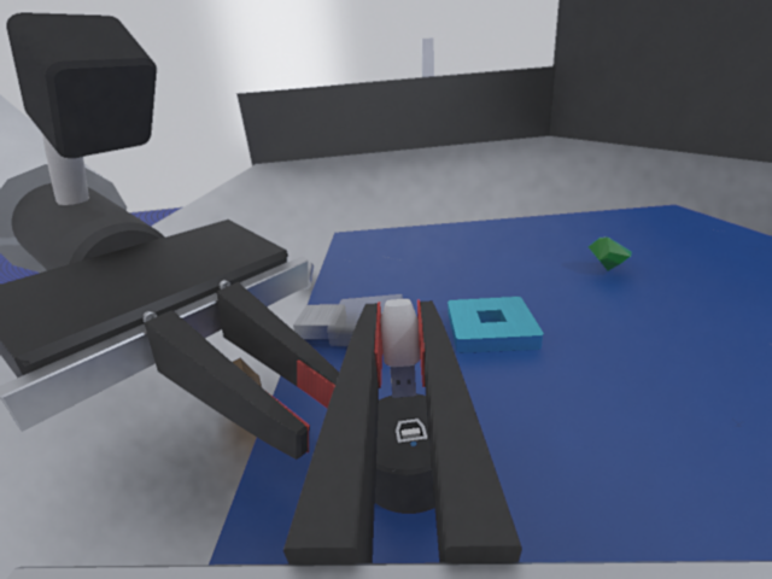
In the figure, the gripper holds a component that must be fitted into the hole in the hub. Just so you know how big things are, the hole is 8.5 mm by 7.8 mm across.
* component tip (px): (403, 391)
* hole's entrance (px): (410, 430)
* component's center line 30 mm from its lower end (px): (398, 308)
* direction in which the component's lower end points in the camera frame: [0.07, 0.96, 0.27]
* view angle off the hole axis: 45°
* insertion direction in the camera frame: [0.08, 0.90, 0.42]
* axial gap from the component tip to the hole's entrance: 19 mm
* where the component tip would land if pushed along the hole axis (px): (406, 432)
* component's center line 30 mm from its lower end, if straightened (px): (397, 314)
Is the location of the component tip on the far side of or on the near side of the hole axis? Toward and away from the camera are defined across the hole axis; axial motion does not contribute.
near side
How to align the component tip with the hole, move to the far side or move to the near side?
far side
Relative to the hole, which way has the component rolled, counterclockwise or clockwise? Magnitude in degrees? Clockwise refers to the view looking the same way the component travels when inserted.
clockwise, 3°
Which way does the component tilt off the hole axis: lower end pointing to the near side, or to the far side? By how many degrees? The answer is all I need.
near side, 9°
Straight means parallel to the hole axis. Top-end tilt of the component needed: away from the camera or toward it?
The top end needs tilting 9° toward the camera.
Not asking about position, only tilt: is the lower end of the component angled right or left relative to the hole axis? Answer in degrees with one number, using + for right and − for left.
-1
